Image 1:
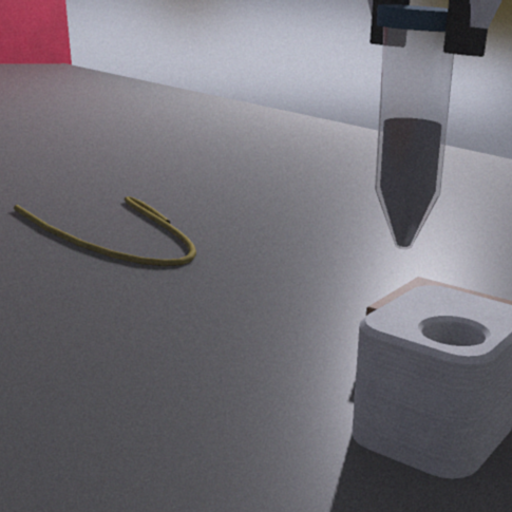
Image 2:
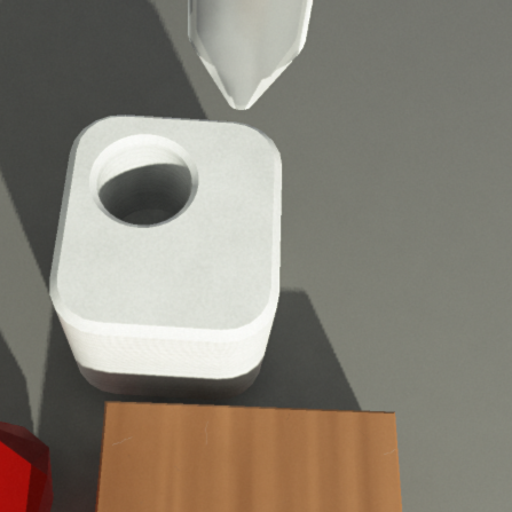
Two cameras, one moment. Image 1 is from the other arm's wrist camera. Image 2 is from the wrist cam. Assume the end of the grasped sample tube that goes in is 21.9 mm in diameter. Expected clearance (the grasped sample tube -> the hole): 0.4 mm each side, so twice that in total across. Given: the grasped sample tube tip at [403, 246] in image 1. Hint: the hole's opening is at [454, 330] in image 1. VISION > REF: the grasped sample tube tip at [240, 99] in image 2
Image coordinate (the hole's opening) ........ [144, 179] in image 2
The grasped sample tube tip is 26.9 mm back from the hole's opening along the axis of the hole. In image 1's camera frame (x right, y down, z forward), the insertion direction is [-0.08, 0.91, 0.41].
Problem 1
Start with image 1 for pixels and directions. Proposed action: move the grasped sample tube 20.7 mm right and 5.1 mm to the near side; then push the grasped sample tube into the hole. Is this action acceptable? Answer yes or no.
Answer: No. Swing the grasped sample tube's tail end 2° to the far side, pivoting on its tip. Then make that move, and guide it straight in.
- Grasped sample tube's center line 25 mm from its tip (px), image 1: [408, 175]
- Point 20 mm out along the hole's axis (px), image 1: [461, 276]
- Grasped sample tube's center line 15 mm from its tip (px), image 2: [245, 47]
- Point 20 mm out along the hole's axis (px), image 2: [139, 129]
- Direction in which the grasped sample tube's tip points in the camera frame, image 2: [-0.02, 0.46, 0.89]
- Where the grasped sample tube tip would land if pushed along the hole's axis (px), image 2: [233, 170]
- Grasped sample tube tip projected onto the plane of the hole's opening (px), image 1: [396, 318]
